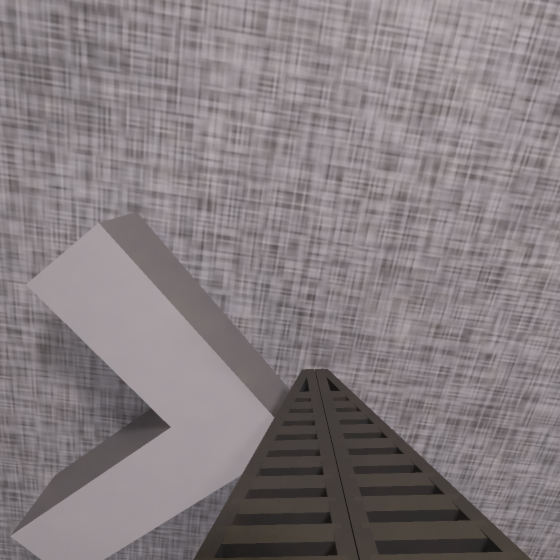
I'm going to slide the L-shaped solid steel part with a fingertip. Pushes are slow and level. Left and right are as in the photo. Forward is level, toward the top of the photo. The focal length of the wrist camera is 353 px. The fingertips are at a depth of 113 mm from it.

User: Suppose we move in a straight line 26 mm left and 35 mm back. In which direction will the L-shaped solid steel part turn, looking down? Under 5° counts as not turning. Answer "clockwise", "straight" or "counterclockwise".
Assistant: clockwise

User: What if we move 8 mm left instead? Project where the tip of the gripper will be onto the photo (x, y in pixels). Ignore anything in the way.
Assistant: [290, 384]

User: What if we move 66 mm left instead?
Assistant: [108, 384]

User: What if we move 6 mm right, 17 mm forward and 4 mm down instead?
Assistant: [335, 330]

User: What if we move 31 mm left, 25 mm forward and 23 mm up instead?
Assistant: [195, 351]

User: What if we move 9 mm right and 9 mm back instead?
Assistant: [342, 409]
